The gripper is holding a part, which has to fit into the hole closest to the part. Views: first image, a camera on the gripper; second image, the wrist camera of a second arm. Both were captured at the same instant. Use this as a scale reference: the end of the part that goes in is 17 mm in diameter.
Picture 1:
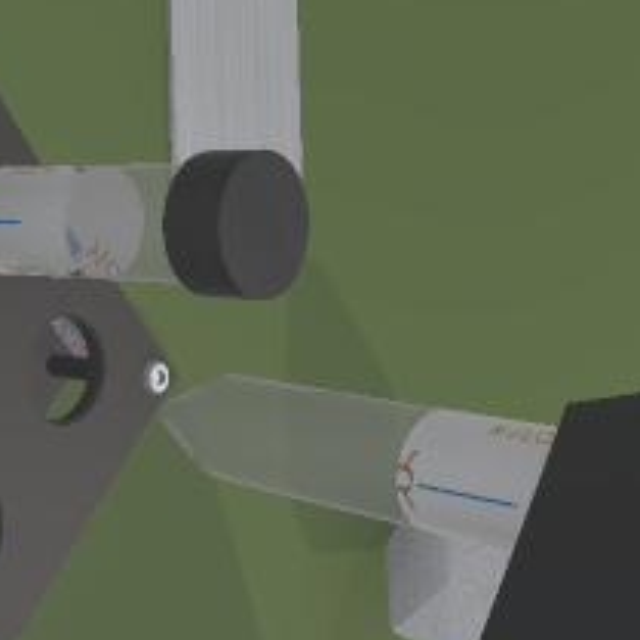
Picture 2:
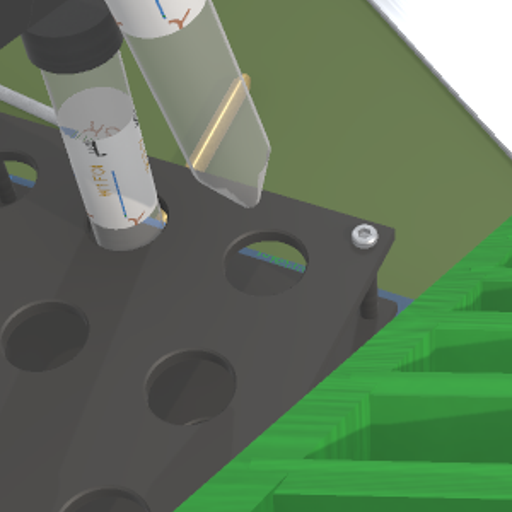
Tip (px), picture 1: (169,412)
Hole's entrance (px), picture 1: (66,369)
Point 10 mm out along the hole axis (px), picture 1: (104,374)
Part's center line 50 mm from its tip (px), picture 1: (389,460)
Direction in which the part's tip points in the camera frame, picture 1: [-0.81, -0.05, 0.58]
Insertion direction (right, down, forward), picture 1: [-0.90, -0.03, 0.43]
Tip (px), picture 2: (250,199)
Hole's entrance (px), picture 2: (264,261)
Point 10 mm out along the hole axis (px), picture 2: (260,234)
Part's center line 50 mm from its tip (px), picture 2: (176,37)
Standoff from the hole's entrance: 27.5 mm
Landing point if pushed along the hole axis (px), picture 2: (263,279)
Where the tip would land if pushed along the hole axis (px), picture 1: (59,396)
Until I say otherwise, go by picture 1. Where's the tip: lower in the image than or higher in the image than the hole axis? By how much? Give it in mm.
Lower, 5.2 mm
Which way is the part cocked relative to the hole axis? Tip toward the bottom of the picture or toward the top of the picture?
Up
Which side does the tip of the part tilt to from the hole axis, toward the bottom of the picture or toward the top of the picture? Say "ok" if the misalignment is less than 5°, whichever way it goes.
ok
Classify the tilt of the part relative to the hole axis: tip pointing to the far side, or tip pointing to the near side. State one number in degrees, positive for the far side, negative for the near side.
10
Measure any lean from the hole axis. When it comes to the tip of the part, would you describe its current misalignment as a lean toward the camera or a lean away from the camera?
Away
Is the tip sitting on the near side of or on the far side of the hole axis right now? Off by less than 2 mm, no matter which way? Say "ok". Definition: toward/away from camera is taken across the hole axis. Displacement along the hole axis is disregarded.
ok
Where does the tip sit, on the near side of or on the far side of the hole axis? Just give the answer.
Near side
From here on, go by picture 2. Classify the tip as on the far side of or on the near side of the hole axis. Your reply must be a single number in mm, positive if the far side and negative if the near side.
-5.2
